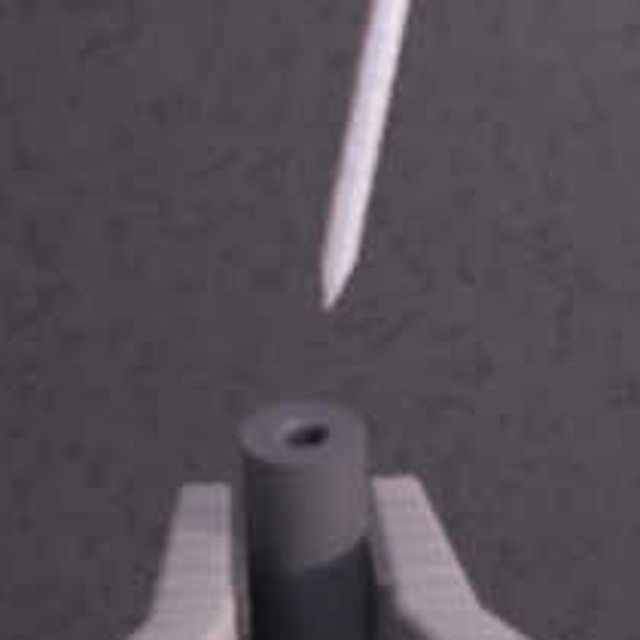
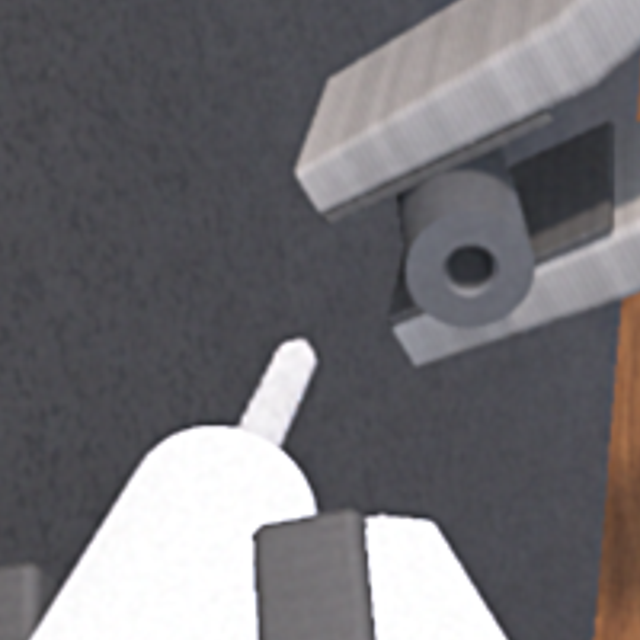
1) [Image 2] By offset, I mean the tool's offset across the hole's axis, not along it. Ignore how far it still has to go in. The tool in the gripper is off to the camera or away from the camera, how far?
Away from the camera, 3 mm.

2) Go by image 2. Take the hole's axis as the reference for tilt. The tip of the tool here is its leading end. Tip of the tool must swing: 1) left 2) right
1

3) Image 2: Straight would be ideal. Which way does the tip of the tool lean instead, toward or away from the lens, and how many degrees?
Away from the lens, 9.3°

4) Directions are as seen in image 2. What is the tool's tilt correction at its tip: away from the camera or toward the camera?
The tip needs 9.3° toward the camera.

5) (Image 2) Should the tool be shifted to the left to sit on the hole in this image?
No
